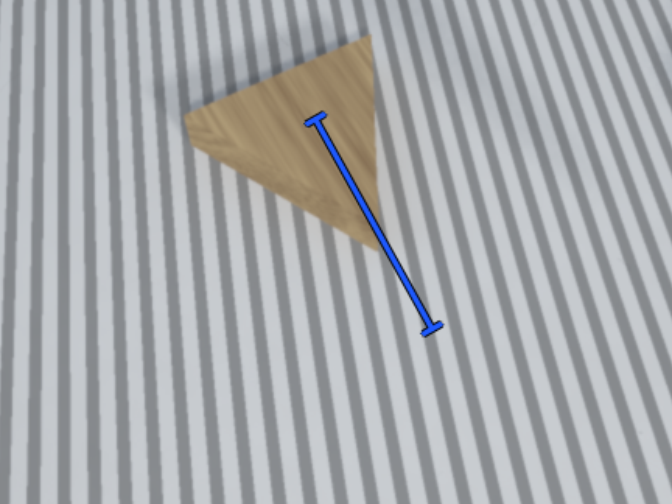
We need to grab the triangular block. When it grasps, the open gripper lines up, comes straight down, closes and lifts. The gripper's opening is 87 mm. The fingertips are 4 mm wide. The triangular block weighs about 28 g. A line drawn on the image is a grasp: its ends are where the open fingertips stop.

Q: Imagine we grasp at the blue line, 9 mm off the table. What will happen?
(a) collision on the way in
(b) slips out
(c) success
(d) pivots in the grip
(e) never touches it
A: a
